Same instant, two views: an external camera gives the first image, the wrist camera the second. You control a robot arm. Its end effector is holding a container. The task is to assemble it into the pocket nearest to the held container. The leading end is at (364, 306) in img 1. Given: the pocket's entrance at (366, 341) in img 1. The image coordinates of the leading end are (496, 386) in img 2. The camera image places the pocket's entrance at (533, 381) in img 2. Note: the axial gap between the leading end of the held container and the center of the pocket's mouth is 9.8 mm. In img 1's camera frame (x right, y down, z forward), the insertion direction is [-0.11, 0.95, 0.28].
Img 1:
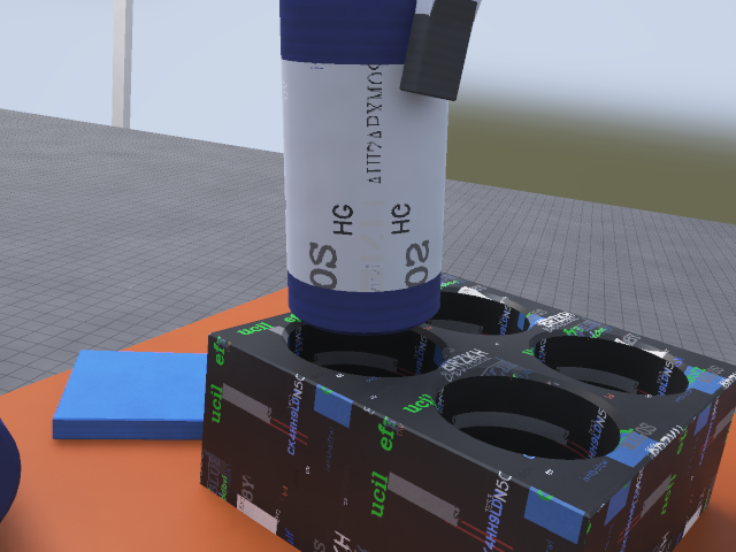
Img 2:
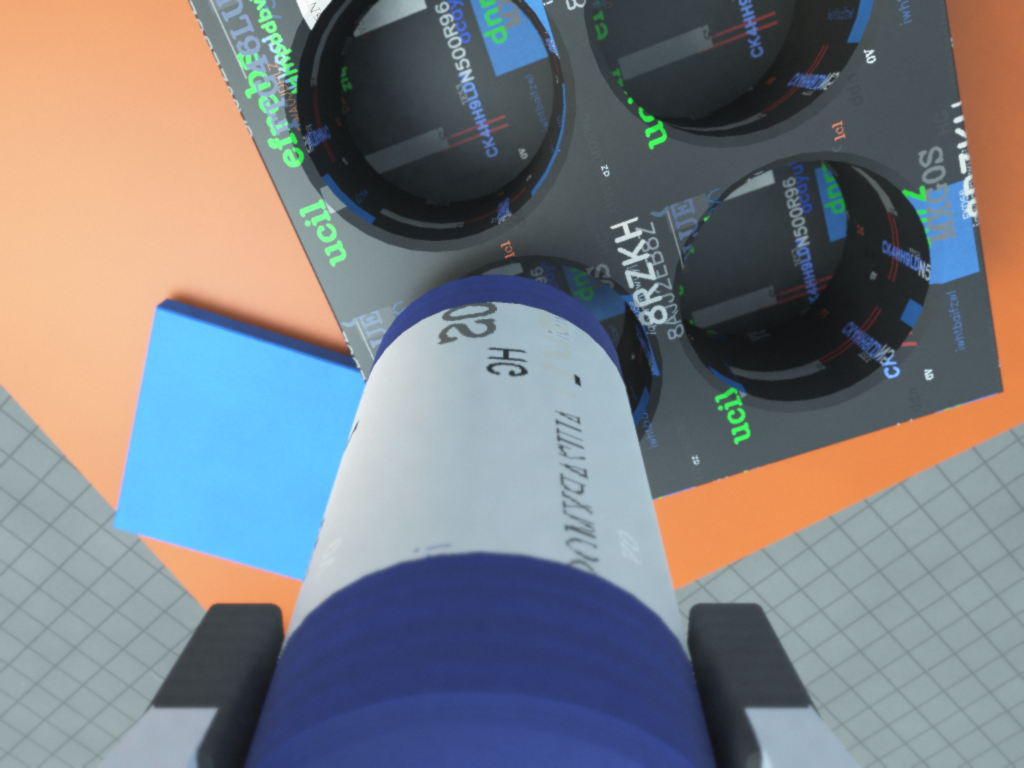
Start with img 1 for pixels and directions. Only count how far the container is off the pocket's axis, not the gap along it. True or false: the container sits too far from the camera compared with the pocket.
True
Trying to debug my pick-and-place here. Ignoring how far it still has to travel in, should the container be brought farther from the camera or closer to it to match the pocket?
Closer
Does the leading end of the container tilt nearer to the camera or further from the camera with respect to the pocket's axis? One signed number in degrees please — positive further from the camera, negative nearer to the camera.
+3
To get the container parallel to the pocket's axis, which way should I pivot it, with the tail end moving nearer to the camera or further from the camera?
Further
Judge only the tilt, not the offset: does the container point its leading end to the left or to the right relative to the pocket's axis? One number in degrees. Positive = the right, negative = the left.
+6
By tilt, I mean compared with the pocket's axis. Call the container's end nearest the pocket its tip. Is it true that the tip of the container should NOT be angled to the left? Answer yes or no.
no
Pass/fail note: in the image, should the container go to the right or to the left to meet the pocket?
To the right
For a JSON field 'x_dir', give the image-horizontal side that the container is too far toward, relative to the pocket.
left
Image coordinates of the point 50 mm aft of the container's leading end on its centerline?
(364, 169)
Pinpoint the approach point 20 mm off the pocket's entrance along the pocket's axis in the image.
(372, 287)
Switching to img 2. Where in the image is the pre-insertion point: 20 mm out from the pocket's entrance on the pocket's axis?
(536, 417)
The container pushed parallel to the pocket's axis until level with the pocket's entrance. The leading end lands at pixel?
(497, 370)
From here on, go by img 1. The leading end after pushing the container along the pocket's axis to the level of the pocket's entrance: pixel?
(361, 332)
